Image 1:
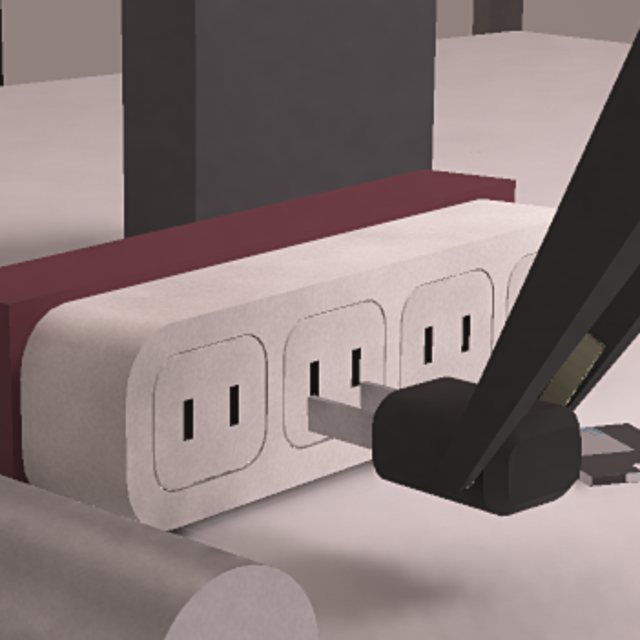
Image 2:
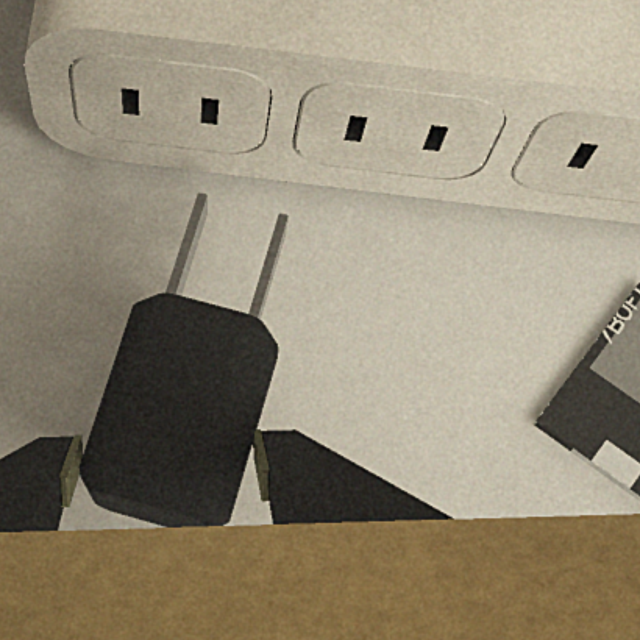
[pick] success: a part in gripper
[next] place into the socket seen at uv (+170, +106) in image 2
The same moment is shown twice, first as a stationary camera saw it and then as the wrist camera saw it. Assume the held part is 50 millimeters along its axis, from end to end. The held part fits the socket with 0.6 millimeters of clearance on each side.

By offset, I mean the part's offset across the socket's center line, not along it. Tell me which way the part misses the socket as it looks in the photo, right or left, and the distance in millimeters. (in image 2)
Right, 13.5 millimeters

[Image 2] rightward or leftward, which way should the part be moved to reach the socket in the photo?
leftward

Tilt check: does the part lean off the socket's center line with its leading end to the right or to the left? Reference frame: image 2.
right

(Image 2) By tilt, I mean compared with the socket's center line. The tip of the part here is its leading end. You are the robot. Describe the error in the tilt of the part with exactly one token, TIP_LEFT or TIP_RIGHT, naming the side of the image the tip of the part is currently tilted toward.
TIP_RIGHT

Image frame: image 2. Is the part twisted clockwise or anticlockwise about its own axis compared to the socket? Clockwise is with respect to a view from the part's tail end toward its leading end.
anticlockwise

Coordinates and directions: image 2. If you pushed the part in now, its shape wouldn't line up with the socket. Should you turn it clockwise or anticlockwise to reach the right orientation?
Turn it clockwise.

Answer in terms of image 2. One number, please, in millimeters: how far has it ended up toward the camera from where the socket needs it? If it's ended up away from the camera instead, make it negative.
+2.1 mm

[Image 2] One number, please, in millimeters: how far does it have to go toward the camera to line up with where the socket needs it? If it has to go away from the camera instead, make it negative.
-2.1 mm

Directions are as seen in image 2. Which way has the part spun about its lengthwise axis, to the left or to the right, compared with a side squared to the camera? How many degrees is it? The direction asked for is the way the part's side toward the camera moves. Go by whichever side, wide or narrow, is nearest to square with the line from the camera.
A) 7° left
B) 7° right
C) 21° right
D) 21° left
A
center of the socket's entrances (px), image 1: [211, 412]
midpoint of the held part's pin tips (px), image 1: [335, 405]
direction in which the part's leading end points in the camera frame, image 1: [-0.56, -0.23, 0.79]
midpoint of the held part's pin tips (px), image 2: [243, 211]
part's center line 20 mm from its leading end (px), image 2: [206, 328]
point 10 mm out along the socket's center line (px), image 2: [161, 162]
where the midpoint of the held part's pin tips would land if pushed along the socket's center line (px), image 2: [255, 111]
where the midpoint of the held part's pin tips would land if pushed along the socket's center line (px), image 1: [259, 389]

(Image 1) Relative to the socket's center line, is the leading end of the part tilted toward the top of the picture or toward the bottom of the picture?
up

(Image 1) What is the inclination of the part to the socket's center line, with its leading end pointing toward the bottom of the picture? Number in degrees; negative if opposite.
-3
